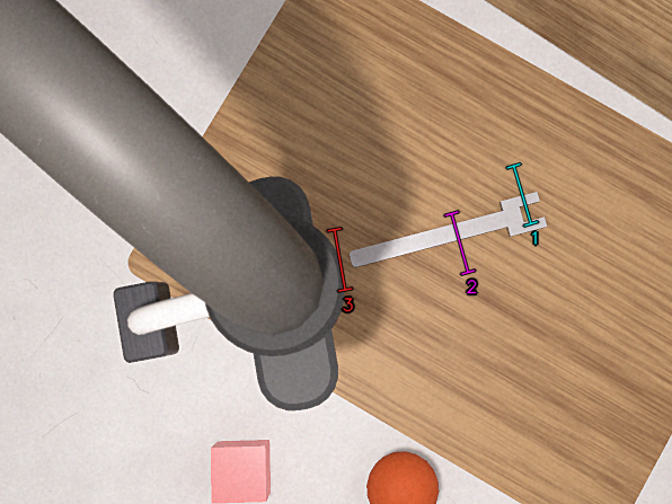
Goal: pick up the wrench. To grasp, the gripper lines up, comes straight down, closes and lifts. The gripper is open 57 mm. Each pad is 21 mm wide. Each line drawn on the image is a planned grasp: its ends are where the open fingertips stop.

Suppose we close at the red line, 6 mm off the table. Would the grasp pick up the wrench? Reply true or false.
false
